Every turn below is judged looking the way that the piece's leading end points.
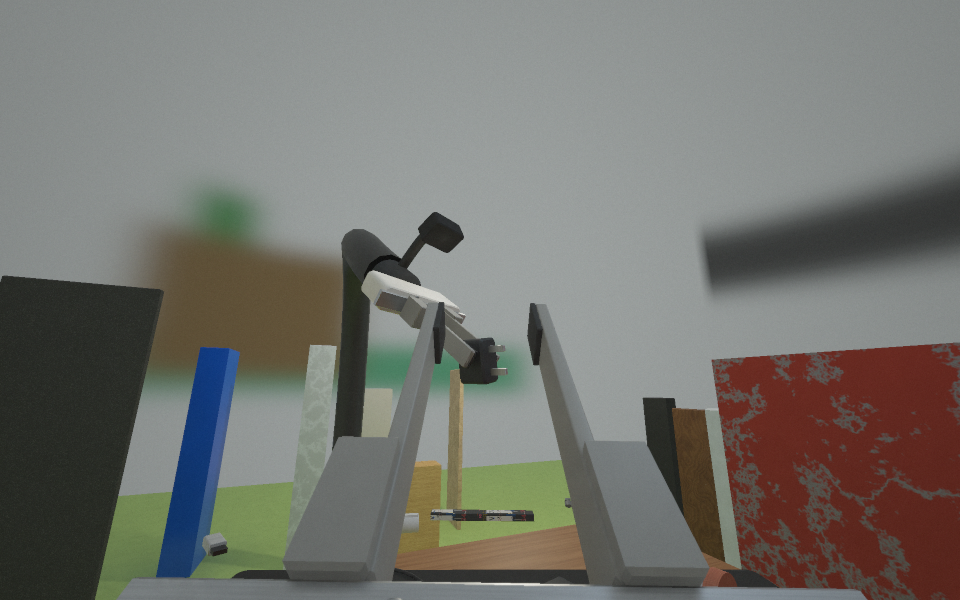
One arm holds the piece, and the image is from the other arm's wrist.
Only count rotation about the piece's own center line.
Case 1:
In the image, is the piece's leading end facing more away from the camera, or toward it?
Toward

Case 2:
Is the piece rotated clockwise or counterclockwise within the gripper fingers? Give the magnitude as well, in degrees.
13° clockwise
